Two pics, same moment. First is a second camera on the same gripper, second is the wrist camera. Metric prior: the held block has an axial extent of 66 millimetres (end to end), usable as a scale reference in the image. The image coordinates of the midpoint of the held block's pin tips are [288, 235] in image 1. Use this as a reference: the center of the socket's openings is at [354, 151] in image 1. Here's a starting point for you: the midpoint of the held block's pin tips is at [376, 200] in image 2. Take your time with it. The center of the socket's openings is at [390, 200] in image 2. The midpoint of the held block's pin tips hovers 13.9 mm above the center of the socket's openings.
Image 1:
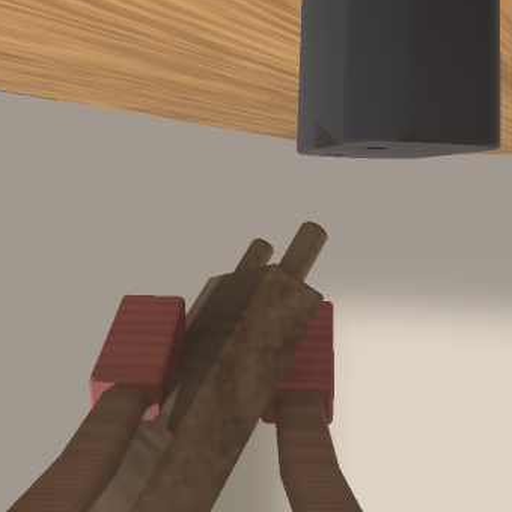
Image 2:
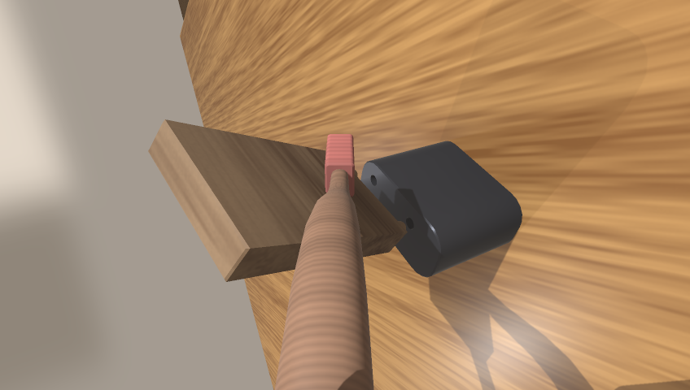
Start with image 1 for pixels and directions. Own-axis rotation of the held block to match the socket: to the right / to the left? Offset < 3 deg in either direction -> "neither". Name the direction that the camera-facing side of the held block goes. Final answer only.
left
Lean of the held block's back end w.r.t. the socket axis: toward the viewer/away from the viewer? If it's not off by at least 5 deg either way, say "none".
toward
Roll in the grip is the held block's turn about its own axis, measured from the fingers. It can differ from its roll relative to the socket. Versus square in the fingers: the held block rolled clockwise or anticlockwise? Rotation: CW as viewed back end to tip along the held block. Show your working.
Across its tip, its midline runs from [278, 228] to [298, 243]
Square in the fingers, that would run from [277, 230] to [299, 241]
So it's rolled about 24° clockwise
So: clockwise
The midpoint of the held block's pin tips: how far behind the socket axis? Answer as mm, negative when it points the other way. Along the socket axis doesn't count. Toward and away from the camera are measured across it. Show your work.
Image 1: tip at [288, 235], socket at [354, 151]
Image 2: tip at [376, 200], socket at [390, 200]
Let g be the gap along the axis, d the offset away from image 1's camera, and s the offset to the right in image 1
s ≈ -10.2 mm
In image 1 it looks 13.2 mm out along the axis: 1.0 g + 0.06 d = 13.2
In image 2 it looks -1.5 mm across the axis (down is positive): -0.61 d + 0.79 s = -1.5
Solving: g = 13.8 mm, d = -10.8 mm
So: -10.8
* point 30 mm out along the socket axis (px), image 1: [349, 333]
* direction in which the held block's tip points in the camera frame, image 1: [0.48, -0.76, 0.44]
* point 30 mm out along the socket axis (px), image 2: [316, 224]
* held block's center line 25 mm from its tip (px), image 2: [327, 198]
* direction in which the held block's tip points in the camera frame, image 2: [0.57, 0.03, 0.82]
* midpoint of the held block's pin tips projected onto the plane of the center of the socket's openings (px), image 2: [411, 189]
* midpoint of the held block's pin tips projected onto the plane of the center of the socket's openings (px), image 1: [291, 146]
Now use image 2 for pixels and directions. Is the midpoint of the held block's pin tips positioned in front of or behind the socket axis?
in front
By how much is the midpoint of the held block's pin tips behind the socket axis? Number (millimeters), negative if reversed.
-14.9
